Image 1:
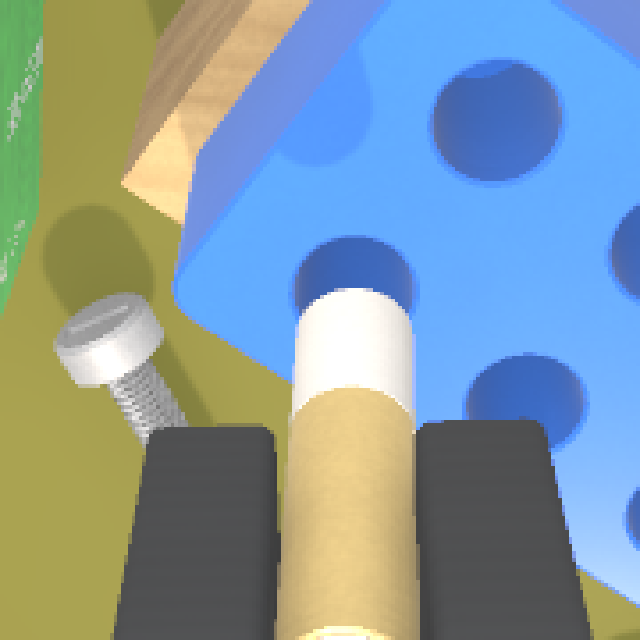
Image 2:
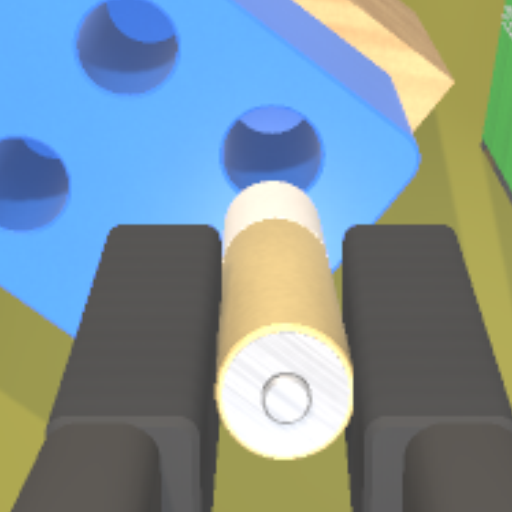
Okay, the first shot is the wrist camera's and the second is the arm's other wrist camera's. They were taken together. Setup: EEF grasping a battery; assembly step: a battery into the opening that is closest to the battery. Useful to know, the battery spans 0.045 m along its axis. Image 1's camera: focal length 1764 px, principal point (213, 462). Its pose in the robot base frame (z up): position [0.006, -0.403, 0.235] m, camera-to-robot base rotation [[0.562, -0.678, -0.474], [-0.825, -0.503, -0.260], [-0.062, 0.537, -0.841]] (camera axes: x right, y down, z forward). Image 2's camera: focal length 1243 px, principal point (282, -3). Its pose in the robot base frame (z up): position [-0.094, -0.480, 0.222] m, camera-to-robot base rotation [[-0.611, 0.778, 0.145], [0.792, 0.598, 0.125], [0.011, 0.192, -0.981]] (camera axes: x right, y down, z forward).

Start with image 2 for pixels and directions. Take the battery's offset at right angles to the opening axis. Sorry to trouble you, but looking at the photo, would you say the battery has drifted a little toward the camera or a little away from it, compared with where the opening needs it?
away

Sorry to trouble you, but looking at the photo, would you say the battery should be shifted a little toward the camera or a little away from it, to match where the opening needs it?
toward

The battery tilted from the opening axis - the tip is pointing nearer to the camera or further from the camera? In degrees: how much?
further, 6°

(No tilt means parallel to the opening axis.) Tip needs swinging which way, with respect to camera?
Toward the camera.

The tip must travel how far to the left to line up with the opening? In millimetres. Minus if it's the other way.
-0.1

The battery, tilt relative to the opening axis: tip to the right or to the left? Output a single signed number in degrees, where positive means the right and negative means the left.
-1
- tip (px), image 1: (354, 335)
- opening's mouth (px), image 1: (353, 293)
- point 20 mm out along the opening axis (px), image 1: (355, 396)
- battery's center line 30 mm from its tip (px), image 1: (349, 554)
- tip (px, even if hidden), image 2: (272, 227)
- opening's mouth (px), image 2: (272, 155)
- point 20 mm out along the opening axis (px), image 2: (272, 216)
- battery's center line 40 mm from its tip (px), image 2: (284, 372)
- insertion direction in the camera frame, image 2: [-0.01, -0.19, 0.98]
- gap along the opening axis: 14.7 mm
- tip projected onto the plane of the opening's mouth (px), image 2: (271, 181)
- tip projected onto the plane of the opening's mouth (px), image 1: (353, 263)

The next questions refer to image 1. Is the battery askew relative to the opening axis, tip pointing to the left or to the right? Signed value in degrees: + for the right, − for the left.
1

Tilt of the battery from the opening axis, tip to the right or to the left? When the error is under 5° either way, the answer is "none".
none
